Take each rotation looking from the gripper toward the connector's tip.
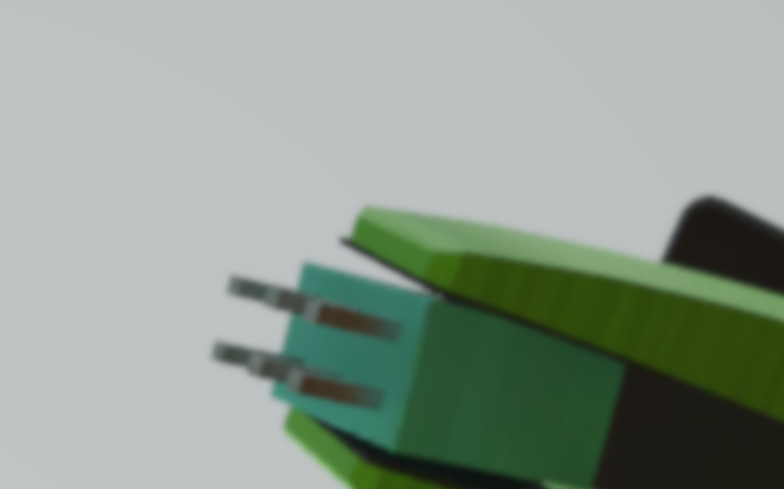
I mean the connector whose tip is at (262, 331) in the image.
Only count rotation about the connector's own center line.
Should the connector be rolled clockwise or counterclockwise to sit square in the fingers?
counterclockwise
